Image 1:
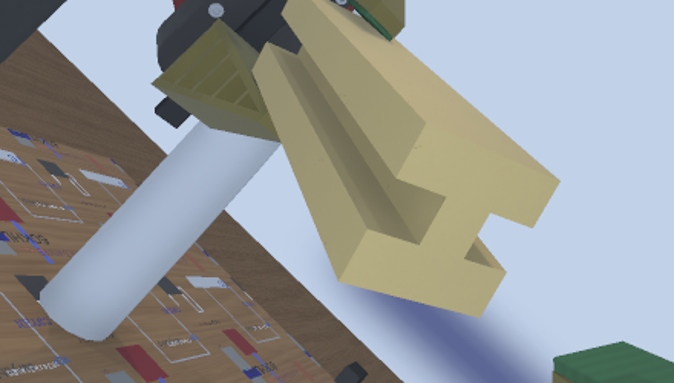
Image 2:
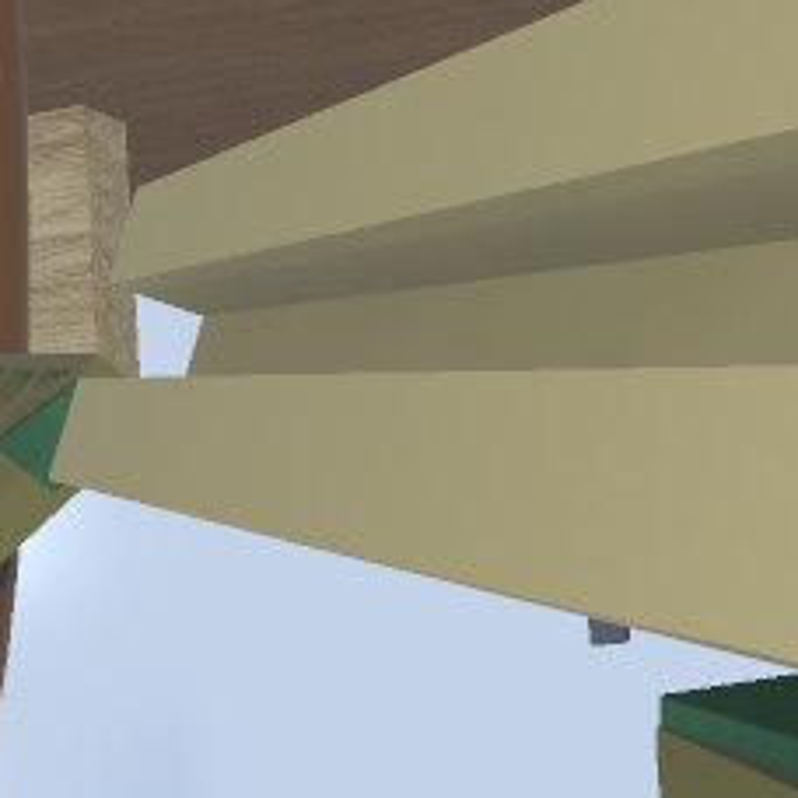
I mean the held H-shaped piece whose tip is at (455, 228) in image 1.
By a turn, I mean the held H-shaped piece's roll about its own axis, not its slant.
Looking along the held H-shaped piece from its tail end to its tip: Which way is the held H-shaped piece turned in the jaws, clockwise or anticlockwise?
clockwise
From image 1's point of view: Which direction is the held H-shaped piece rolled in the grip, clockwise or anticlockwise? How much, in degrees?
anticlockwise, 18.3°
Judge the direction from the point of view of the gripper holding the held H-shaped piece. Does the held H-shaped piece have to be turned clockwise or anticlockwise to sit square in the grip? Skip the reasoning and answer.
anticlockwise
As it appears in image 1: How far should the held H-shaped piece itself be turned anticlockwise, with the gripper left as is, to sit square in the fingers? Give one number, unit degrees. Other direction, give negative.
-18.3
